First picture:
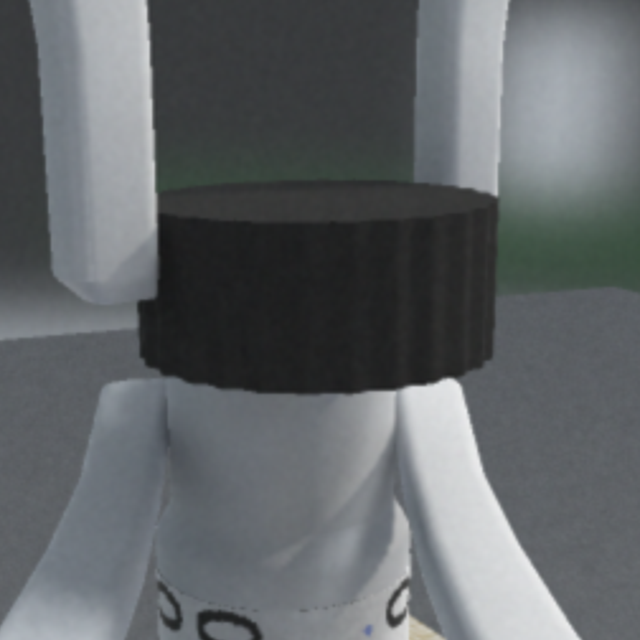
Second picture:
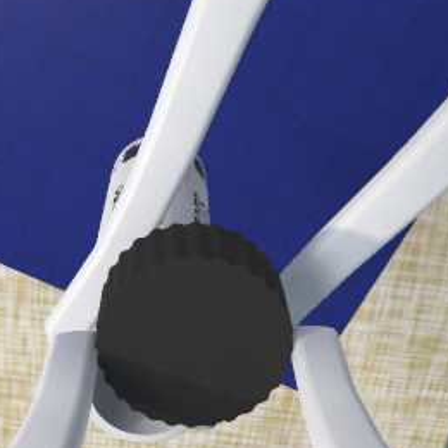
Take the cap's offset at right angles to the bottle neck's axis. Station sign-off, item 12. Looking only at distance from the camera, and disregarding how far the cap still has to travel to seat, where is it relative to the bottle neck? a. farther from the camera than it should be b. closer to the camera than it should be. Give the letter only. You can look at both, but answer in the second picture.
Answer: b
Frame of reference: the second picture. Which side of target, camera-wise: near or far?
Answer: Near.
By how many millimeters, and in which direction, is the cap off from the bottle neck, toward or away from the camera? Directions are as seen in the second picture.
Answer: 17 mm toward the camera
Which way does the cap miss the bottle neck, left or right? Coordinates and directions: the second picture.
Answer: right
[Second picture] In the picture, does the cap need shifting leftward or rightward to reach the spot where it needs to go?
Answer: It needs shifting leftward.
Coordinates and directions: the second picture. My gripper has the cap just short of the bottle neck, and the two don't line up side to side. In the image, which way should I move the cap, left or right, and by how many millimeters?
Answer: Left, 8 mm
